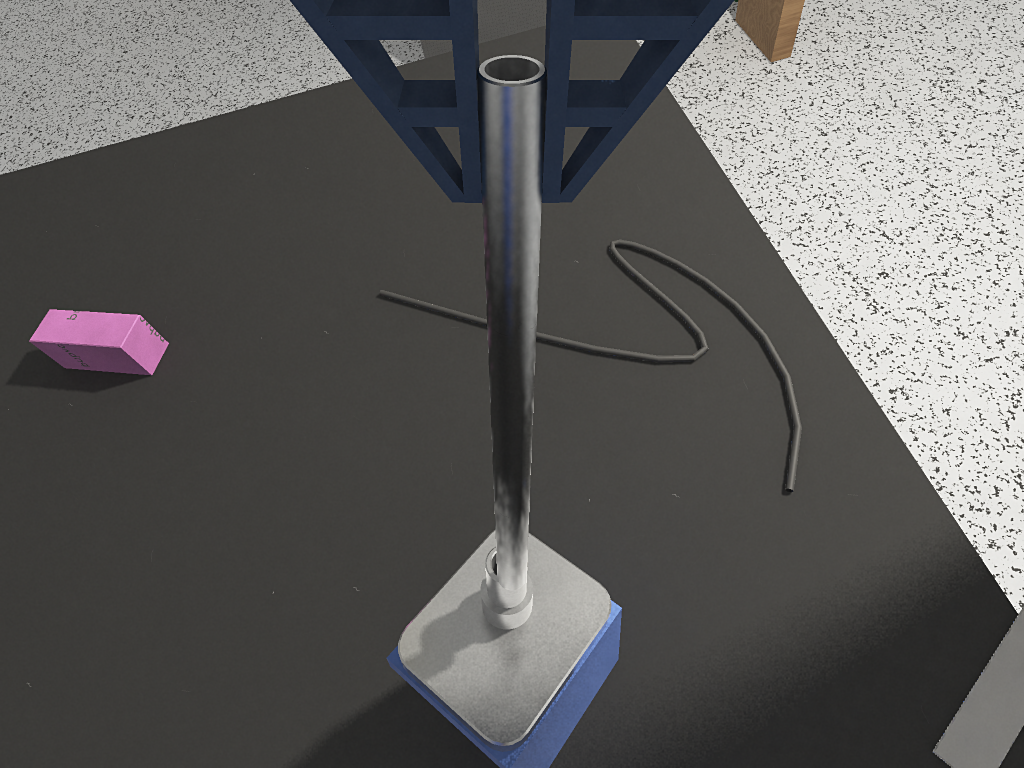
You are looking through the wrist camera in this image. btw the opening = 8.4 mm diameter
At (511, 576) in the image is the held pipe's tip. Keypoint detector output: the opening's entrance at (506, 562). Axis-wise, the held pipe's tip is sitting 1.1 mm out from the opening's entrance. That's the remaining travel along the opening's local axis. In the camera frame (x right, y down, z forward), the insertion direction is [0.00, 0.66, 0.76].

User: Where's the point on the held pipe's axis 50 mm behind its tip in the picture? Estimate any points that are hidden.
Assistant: (511, 476)
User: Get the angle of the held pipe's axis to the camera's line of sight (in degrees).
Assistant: 24°
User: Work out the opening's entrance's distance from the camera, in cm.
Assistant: 18.6 cm
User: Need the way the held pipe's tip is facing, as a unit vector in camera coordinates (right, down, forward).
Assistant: [0.00, 0.66, 0.75]
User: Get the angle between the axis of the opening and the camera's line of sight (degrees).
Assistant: 25°
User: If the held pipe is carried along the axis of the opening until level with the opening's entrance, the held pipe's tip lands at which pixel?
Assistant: (511, 577)
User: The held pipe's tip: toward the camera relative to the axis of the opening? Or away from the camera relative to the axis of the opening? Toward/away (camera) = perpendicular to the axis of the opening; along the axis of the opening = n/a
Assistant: Toward
